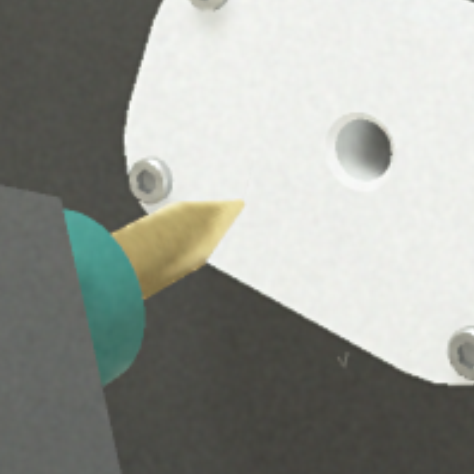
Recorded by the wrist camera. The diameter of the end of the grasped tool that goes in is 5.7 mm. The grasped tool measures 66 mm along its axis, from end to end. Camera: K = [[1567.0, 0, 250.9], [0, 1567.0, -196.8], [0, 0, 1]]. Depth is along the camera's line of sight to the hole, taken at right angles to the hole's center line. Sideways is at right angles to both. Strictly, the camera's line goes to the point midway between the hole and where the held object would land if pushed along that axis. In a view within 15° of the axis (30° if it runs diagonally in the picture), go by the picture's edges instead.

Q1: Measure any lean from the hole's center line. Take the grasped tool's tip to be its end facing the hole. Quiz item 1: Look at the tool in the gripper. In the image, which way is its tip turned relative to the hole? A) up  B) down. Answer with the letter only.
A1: A
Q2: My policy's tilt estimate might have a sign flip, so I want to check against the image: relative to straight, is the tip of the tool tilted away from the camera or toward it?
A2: The tip is tilted toward the camera.
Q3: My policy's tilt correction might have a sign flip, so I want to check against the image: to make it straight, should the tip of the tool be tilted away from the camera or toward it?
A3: The tip should be tilted away from the camera.
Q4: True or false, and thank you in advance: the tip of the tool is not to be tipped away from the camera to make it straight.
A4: False
